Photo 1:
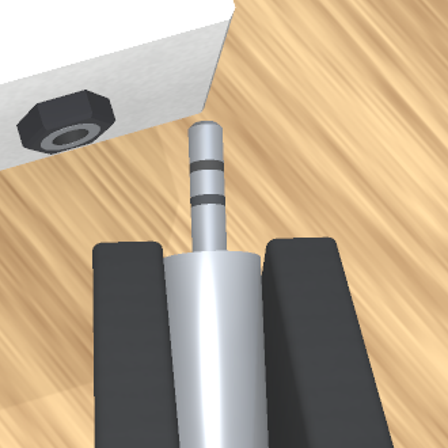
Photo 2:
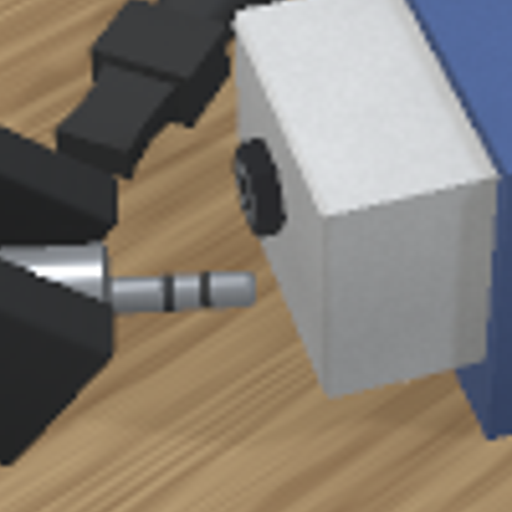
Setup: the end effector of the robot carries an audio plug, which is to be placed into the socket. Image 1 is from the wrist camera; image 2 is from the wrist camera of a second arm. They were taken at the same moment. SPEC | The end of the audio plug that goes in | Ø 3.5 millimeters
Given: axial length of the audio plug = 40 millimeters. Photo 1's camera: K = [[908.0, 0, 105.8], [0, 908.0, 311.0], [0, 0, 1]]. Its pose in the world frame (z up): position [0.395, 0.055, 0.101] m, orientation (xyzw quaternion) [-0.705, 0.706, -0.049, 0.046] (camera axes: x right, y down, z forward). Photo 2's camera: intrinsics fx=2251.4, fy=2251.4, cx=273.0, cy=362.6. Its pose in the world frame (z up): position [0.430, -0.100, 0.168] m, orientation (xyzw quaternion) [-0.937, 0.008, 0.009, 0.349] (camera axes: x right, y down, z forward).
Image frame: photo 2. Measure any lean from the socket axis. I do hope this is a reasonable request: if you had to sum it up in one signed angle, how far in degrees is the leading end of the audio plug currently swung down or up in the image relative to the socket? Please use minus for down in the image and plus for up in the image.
-10°
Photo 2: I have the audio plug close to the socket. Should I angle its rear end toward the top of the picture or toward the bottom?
Bottom
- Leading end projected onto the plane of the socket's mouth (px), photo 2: (285, 281)
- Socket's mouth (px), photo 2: (244, 191)
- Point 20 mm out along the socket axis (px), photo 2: (47, 237)
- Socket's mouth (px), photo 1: (70, 136)
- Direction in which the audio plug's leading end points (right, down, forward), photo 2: [1.00, -0.06, -0.02]
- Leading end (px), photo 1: (205, 124)
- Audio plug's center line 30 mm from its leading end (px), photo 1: (215, 419)
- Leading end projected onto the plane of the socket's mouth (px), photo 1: (196, 98)
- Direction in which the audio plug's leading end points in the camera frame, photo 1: [-0.02, -0.99, 0.11]
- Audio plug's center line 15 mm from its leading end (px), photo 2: (97, 297)
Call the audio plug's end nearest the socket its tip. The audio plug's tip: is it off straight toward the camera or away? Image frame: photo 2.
Toward, by 12°.
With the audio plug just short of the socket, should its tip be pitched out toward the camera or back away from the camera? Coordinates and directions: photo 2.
Back away from the camera
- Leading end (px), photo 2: (255, 288)
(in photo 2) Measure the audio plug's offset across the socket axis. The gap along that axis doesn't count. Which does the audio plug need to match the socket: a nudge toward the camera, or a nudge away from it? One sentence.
It needs a nudge away from the camera.
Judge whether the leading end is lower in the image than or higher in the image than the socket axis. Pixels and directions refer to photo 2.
Lower
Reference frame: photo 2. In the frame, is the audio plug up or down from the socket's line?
It's down from the line in the frame.
